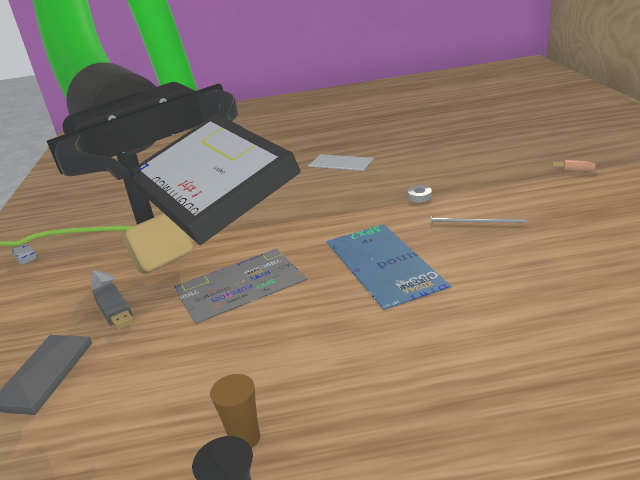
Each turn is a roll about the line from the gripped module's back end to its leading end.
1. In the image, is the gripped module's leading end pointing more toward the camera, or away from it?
Toward

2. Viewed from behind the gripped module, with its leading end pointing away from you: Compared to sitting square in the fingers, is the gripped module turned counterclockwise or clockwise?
Clockwise

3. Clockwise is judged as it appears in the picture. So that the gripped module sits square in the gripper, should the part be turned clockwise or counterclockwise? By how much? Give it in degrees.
13° clockwise

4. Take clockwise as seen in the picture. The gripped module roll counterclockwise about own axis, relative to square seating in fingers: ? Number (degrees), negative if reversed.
13
